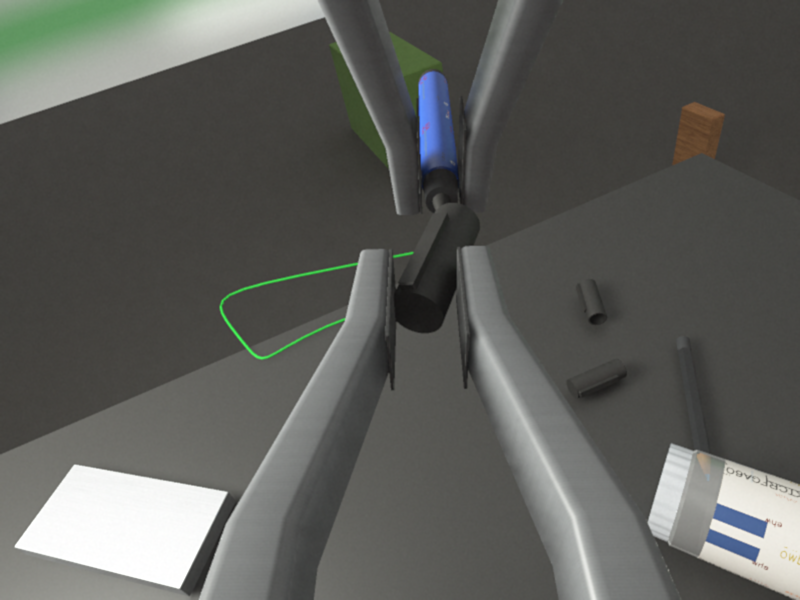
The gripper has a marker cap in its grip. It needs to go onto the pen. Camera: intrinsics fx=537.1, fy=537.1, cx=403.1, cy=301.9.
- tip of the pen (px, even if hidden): (442, 213)
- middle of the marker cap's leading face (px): (456, 222)
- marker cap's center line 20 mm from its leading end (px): (439, 261)
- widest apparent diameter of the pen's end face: 11 px
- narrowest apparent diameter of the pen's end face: 9 px
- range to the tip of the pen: 18.5 cm
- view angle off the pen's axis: 33.4°
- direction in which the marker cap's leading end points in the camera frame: [0.33, -0.68, 0.65]
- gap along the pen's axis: 6.6 mm
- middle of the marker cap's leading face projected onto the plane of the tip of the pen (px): (455, 211)
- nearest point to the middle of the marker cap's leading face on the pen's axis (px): (443, 224)
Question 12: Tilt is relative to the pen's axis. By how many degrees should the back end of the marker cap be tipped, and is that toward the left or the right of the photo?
18.7°, toward the right.
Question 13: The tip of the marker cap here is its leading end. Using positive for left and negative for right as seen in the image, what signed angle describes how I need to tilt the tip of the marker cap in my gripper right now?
18.7°
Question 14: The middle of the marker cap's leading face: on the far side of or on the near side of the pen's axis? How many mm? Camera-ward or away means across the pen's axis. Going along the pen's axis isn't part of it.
0.1 mm to the near side
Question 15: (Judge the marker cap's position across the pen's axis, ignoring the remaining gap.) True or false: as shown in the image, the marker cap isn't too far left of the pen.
True
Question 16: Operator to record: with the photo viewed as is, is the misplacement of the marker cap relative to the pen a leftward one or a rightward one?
Rightward
